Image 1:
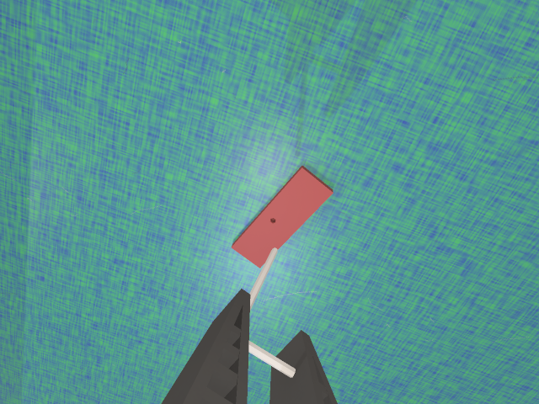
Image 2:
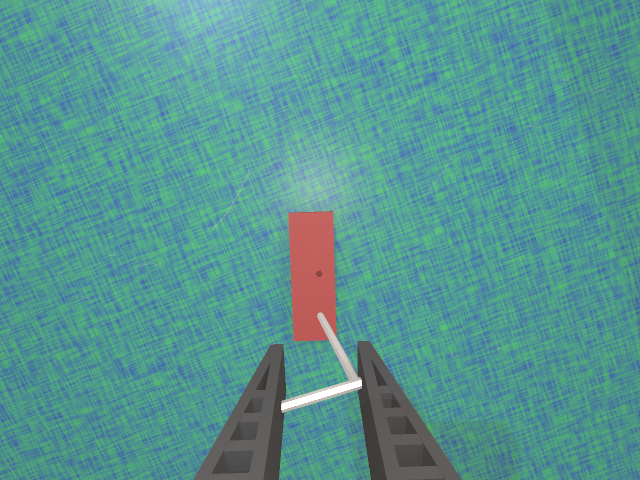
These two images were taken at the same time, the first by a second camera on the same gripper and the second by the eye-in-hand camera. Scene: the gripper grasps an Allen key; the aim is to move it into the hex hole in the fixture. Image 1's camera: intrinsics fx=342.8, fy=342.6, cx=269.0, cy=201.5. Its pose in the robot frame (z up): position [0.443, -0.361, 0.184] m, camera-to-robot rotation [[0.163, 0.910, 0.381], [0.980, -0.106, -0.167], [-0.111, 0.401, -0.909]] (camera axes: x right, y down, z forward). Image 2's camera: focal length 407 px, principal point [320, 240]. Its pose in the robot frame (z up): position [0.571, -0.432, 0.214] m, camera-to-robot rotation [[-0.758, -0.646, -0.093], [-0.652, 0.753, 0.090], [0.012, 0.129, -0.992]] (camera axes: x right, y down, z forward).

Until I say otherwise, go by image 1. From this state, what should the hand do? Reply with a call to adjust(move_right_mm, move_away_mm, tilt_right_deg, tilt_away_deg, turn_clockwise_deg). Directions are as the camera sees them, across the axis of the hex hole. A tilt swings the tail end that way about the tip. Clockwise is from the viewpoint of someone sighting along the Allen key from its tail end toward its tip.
adjust(-4.5, 7.9, 8, 4, 11)
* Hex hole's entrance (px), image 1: [273, 220]
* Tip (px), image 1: [275, 250]
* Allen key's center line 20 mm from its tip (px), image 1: [265, 269]
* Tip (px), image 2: [320, 315]
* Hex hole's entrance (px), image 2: [319, 273]
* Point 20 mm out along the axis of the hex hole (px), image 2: [319, 282]
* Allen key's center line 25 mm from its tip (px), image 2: [330, 335]
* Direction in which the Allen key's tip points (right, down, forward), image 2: [-0.16, -0.13, 0.98]
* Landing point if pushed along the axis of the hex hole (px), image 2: [319, 289]
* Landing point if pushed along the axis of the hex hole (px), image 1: [282, 211]
